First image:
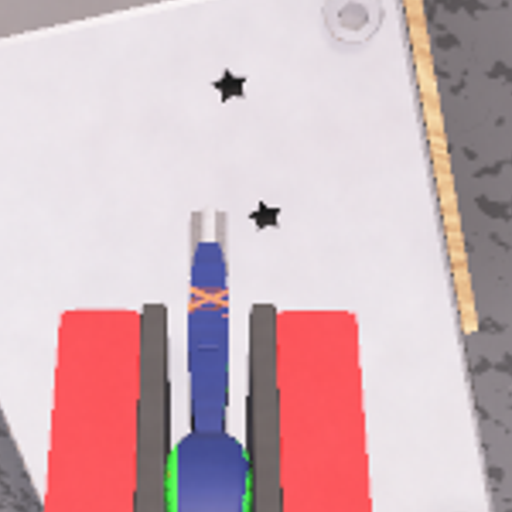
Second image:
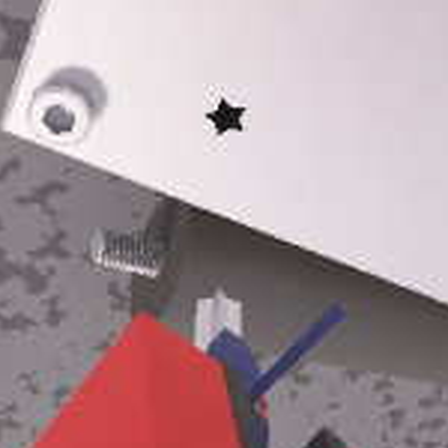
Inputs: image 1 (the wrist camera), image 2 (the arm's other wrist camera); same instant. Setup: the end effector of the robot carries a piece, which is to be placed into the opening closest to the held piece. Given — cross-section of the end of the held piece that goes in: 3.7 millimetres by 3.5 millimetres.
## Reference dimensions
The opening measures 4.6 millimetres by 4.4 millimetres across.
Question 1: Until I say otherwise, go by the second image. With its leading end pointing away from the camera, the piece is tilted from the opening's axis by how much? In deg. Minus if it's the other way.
7

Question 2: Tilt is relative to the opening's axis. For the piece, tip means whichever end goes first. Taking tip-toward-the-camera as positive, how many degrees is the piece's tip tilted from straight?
-7 degrees

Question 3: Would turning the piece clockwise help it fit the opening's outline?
No.

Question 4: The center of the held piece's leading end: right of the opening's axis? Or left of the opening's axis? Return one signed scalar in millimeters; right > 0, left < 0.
1.4

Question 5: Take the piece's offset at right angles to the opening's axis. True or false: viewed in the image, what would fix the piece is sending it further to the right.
False

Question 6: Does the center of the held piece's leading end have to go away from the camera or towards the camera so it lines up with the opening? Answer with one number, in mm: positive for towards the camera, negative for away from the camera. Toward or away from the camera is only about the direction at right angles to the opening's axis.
0.5

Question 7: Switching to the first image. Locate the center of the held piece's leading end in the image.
(208, 216)

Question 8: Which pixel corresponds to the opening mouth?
(230, 85)

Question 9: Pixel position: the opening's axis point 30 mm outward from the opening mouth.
(222, 216)

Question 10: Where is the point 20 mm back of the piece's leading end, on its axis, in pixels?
(208, 353)

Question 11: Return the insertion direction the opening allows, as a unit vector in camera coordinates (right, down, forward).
[0.02, -0.59, 0.81]

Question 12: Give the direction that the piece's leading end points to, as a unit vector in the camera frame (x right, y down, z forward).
[-0.01, -0.69, 0.73]

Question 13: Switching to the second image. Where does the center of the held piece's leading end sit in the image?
(218, 307)

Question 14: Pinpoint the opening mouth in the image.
(226, 117)

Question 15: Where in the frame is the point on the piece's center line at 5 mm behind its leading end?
(217, 339)

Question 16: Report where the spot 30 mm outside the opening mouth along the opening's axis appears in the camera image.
(203, 303)

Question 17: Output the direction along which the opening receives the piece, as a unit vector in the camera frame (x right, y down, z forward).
[0.15, -0.71, 0.68]

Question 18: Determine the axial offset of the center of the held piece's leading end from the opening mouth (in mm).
29.6

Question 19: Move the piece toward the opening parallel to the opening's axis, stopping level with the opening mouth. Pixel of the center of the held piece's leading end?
(239, 123)

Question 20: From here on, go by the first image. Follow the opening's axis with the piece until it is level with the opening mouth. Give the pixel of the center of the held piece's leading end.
(218, 88)

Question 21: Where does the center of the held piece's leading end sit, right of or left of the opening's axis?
left

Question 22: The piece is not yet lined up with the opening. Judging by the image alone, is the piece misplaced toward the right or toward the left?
Toward the left
